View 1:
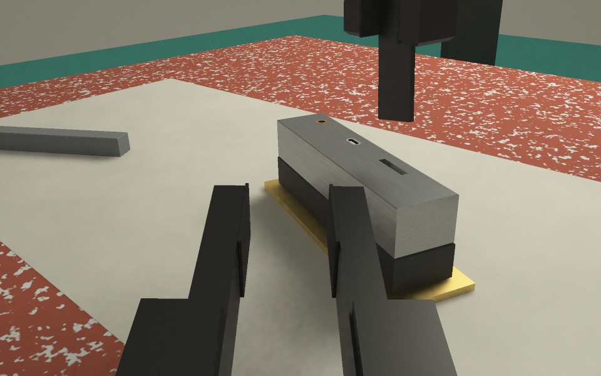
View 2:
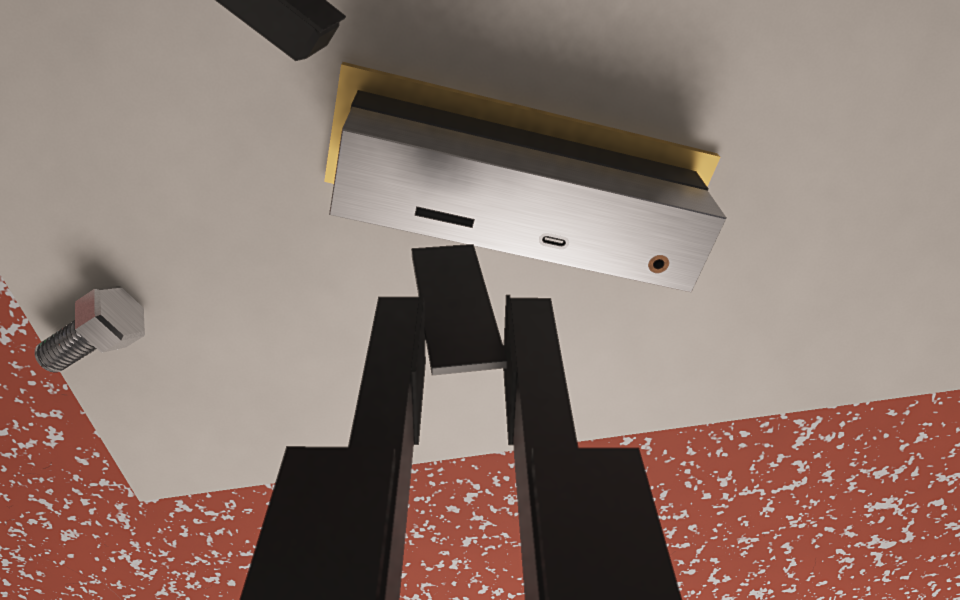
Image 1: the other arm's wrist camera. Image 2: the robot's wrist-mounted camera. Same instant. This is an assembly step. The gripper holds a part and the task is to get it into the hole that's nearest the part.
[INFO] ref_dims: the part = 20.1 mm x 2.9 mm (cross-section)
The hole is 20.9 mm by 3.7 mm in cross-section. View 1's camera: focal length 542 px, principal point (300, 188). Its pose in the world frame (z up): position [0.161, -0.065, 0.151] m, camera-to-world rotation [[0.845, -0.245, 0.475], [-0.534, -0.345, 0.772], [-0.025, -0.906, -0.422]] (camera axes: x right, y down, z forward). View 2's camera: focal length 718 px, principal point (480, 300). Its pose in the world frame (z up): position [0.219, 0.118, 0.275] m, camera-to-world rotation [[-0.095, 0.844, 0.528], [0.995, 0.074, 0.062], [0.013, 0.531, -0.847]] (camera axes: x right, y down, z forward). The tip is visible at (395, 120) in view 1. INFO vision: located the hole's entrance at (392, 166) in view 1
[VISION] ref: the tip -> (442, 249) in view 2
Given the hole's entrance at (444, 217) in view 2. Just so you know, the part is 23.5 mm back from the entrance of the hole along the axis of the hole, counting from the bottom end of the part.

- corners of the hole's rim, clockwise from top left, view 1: (378, 160), (384, 158), (408, 173), (401, 174)
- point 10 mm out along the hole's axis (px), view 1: (393, 147)
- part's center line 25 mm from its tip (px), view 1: (396, 65)
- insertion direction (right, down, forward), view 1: [0.03, 0.91, 0.42]
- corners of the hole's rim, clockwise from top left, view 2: (416, 206), (475, 219), (472, 228), (414, 215)
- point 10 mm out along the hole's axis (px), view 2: (443, 230)
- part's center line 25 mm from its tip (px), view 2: (453, 297)
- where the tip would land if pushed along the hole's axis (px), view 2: (444, 217)
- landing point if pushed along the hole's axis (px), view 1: (393, 166)

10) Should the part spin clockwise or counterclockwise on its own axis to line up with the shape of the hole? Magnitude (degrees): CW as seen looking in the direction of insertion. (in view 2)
13° clockwise

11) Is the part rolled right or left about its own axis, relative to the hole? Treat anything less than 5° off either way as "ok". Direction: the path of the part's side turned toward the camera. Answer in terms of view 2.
left

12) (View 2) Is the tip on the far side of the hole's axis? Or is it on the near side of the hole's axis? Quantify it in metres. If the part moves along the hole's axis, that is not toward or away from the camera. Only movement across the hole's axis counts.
0.0001 m to the far side

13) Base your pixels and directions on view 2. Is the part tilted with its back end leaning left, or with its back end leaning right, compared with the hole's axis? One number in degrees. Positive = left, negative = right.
-10

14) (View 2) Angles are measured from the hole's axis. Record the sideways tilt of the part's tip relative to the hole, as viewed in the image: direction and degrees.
Left, 10°

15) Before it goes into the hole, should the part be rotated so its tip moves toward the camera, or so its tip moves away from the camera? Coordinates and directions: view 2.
It should be rotated so its tip moves away from the camera.

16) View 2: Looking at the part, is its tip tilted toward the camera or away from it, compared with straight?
toward

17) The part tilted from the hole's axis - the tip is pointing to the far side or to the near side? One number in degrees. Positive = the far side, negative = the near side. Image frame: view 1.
-11
